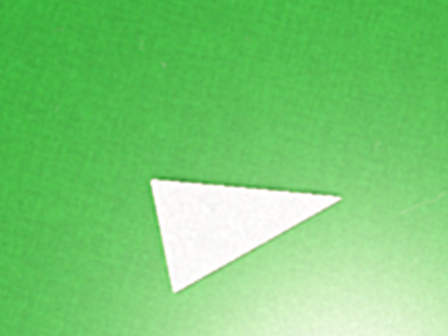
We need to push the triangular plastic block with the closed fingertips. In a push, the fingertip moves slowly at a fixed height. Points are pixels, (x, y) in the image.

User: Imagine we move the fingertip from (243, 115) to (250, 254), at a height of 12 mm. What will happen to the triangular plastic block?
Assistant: It slides, and turns clockwise by about 45° (seen from above).

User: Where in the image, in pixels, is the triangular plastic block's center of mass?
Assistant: (223, 224)

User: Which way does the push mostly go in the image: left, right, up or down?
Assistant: down
